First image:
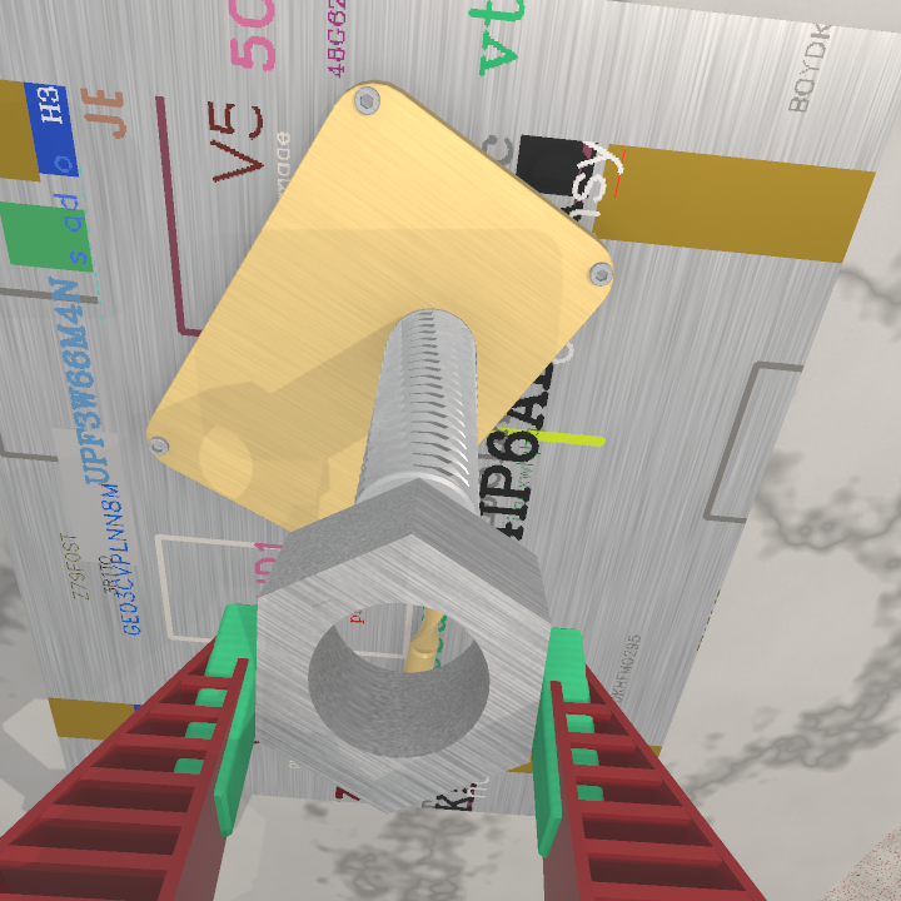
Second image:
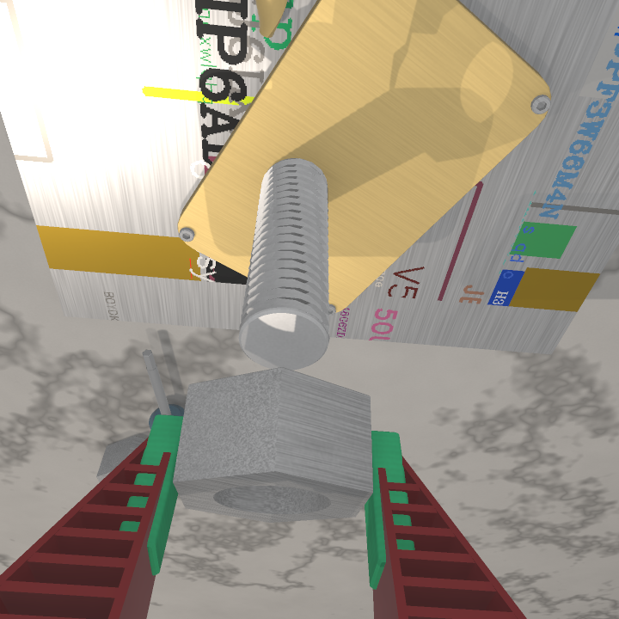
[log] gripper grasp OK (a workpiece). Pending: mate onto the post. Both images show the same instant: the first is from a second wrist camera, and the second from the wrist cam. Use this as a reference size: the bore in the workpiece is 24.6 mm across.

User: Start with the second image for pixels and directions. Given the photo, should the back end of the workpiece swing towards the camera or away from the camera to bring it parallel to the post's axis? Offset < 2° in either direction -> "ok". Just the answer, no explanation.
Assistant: Towards
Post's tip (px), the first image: (415, 526)
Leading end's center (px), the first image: (407, 606)
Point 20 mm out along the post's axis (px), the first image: (407, 604)
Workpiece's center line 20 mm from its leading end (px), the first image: (399, 681)
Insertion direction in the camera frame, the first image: [0.02, -0.54, 0.84]
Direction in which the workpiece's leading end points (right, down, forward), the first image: [0.01, -0.32, 0.95]
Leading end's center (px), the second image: (278, 409)
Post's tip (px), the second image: (283, 343)
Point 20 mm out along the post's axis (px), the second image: (278, 407)
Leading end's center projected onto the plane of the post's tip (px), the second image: (283, 343)
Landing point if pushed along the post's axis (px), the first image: (415, 527)
